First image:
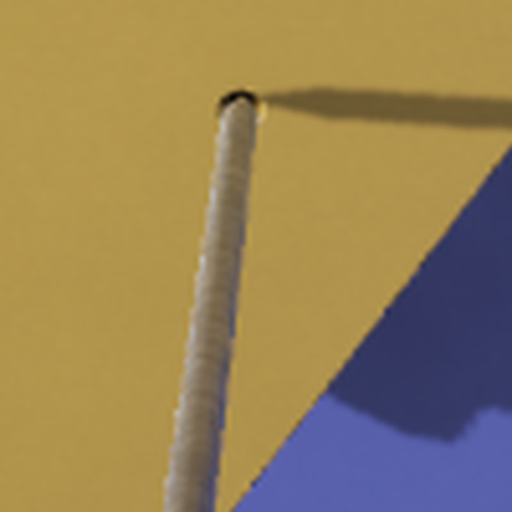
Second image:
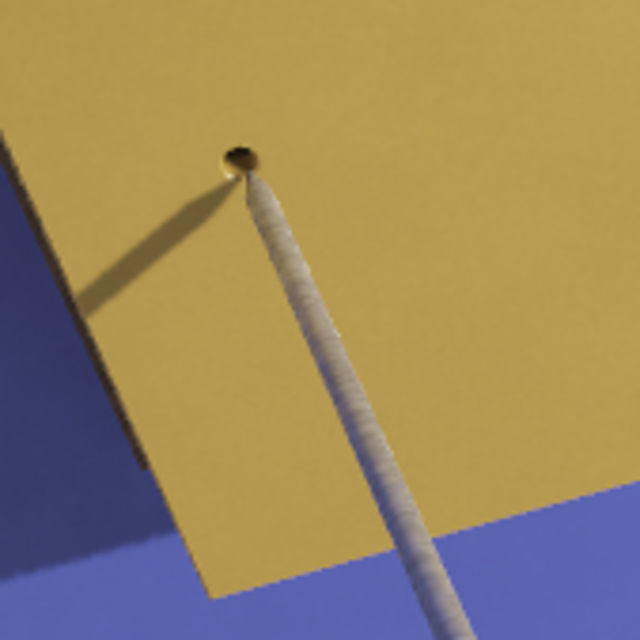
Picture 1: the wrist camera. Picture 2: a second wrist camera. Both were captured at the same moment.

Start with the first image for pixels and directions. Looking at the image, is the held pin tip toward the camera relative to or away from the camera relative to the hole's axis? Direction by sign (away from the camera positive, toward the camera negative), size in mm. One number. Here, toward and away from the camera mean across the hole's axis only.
-0.9
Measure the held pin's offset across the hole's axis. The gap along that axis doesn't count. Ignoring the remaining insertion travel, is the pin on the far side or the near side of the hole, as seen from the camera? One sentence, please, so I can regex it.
It is on the near side.
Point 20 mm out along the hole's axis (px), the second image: [261, 320]
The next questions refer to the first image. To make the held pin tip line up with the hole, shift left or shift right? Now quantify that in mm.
0.1 mm left
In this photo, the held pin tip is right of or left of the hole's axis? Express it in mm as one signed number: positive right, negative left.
0.1
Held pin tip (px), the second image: [248, 172]
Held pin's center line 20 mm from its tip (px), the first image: [226, 224]
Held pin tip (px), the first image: [242, 99]
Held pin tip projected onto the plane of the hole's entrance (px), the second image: [248, 170]
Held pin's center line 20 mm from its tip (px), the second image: [320, 335]
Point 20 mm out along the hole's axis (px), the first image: [254, 288]
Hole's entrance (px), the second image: [239, 163]
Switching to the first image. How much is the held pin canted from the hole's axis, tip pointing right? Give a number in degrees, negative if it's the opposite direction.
4
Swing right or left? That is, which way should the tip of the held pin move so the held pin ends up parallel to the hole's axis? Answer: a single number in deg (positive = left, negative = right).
4
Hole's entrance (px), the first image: [241, 110]
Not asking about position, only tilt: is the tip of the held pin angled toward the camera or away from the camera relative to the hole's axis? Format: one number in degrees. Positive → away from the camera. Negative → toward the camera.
10
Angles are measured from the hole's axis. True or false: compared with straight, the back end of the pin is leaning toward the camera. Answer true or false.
true
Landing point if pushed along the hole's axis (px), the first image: [242, 98]
